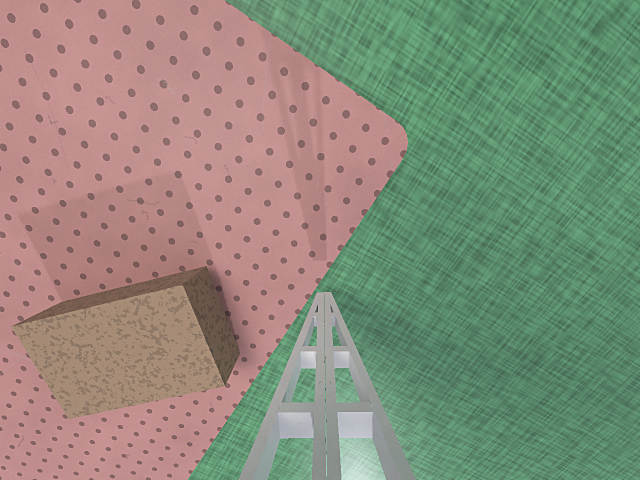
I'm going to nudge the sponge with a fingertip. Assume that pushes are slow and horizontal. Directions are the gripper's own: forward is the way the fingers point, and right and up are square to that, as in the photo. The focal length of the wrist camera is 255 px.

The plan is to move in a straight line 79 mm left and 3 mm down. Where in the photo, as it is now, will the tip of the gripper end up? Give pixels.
(181, 302)

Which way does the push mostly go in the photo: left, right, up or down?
left

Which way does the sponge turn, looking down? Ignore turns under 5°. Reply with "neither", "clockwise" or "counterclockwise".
counterclockwise

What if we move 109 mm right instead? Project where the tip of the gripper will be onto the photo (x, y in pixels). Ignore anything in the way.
(526, 293)
